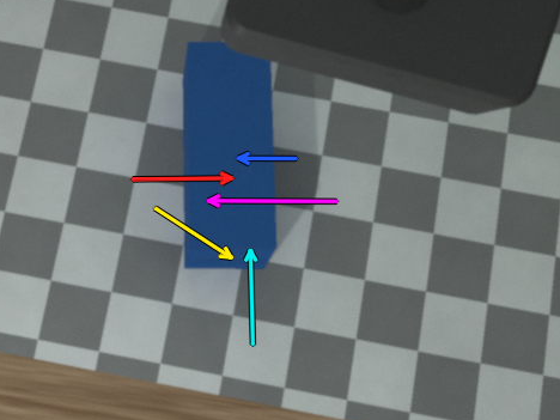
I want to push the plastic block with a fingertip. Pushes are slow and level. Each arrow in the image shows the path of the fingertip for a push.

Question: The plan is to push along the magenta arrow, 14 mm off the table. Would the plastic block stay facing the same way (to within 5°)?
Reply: No.
